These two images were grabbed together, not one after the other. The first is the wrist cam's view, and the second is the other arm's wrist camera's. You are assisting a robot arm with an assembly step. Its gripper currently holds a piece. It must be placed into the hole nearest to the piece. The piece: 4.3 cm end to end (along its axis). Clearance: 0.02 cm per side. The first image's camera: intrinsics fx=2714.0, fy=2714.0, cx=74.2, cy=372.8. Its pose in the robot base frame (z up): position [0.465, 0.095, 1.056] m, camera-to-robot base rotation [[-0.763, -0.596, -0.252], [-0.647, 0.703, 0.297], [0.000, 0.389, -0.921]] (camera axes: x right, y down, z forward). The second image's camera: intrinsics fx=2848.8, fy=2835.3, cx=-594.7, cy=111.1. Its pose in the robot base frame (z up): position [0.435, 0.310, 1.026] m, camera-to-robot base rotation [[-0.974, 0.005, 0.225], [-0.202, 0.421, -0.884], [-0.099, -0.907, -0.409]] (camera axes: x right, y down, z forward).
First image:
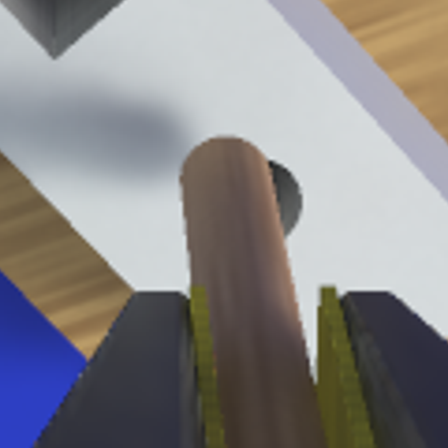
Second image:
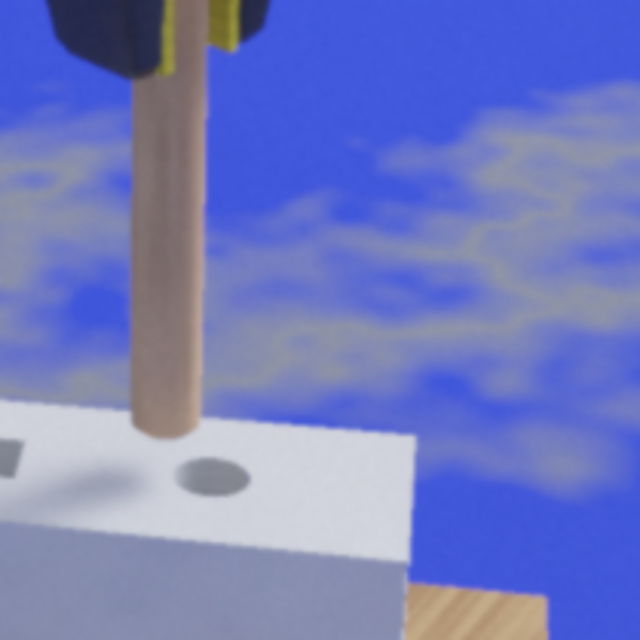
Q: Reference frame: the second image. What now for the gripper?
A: Move the piece 0.0033 m right and 0.0008 m closer to the camera. Then slide it straight in.
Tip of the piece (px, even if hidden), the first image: [224, 175]
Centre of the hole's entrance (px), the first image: [253, 203]
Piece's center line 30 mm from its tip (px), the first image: [259, 393]
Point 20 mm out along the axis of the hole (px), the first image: [278, 338]
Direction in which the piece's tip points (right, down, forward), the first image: [0.00, -0.39, 0.92]
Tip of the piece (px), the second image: [164, 427]
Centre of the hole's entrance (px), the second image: [211, 477]
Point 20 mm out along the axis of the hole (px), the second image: [216, 232]
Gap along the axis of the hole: 0.0035 m
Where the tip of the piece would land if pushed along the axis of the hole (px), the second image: [164, 469]
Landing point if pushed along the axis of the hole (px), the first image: [221, 155]
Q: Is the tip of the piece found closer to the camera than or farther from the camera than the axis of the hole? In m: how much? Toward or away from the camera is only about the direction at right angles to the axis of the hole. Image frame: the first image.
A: Closer, 0.0031 m
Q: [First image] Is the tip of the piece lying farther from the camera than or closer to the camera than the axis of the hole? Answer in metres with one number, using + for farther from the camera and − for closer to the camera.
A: -0.0031
